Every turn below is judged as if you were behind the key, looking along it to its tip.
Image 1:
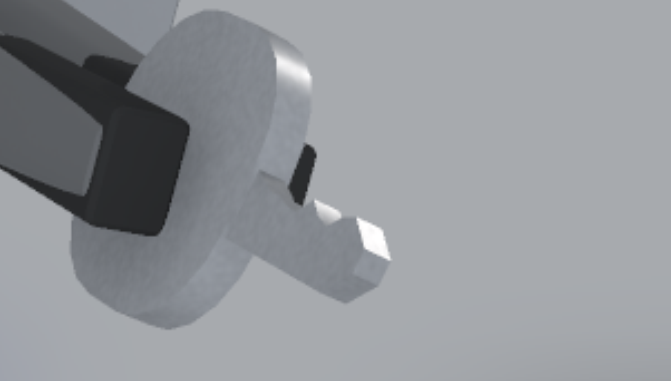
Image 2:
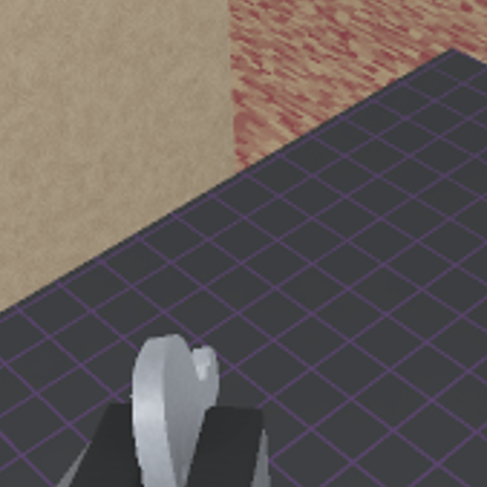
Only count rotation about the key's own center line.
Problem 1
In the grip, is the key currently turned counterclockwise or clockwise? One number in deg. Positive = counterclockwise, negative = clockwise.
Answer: 12.1
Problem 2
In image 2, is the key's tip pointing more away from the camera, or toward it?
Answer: away
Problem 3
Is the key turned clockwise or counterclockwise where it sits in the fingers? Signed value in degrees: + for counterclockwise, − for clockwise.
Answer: 12.1
